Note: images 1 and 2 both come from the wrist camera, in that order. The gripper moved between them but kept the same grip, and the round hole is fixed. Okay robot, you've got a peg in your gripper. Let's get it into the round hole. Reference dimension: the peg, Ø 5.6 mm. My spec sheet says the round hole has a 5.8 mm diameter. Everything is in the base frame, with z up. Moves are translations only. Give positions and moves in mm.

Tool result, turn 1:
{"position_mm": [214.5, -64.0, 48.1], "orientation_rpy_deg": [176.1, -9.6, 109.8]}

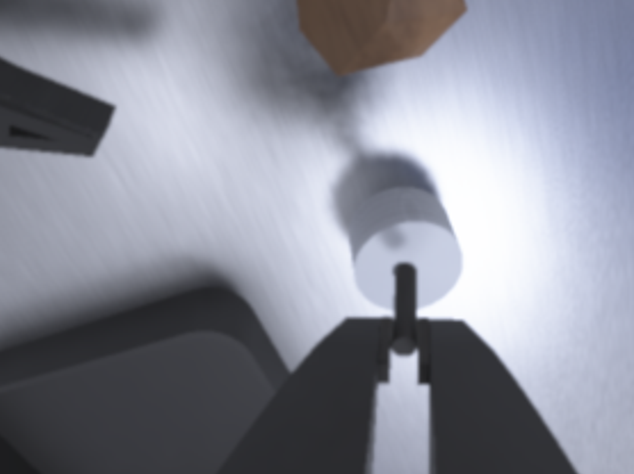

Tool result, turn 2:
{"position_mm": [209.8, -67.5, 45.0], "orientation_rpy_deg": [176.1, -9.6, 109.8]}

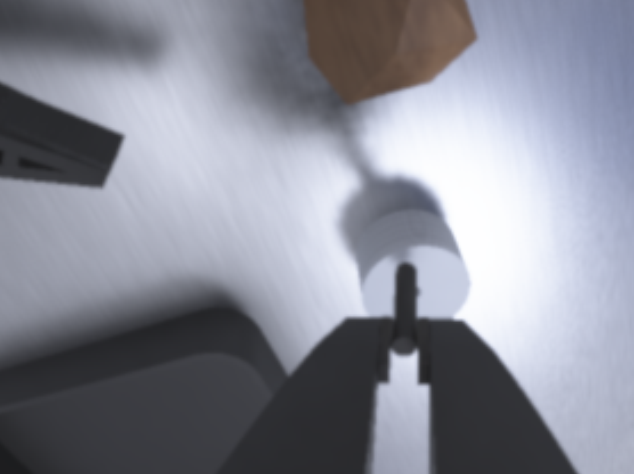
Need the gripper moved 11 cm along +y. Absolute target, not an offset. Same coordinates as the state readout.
[209.8, 42.5, 45.0]
